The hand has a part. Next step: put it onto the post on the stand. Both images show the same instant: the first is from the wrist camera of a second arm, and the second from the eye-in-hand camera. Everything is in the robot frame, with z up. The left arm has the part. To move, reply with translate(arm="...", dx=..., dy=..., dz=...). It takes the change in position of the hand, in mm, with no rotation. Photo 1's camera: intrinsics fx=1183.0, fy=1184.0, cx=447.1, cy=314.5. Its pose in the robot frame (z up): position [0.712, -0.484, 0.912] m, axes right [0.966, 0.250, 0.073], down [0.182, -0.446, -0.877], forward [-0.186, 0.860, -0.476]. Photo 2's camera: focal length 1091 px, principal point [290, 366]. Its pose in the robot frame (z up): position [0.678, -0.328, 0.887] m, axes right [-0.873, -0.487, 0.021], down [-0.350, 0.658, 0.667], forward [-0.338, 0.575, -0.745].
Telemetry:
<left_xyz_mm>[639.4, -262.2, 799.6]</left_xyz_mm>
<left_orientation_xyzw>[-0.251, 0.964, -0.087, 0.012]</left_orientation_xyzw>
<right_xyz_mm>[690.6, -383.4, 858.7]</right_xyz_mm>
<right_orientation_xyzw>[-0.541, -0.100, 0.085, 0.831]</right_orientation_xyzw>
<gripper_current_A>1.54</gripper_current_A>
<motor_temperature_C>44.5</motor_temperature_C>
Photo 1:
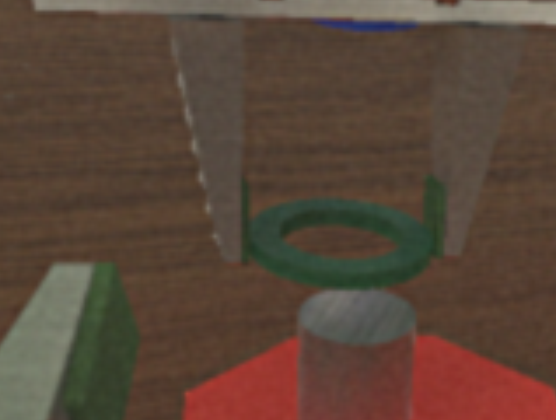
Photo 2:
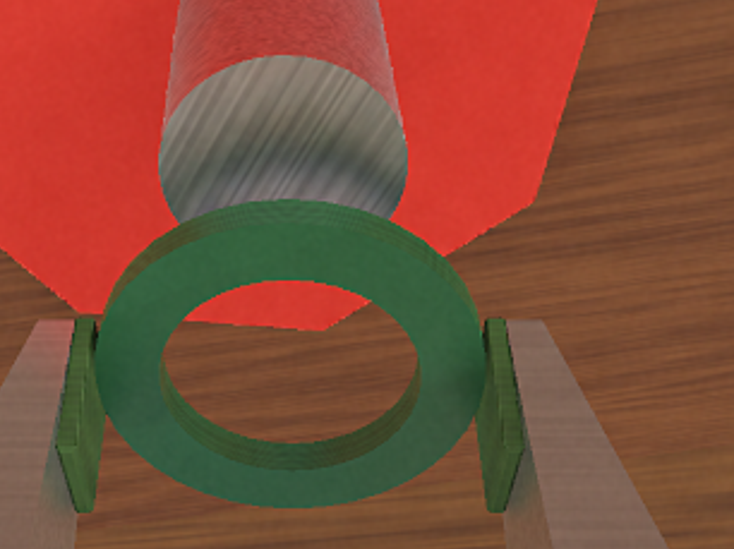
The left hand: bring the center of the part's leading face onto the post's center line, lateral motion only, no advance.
translate(arm="left", dx=9.6, dy=-16.1, dz=0.0)
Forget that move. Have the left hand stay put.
translate(arm="left", dx=0.0, dy=0.0, dz=0.0)
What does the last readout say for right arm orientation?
[-0.541, -0.100, 0.085, 0.831]
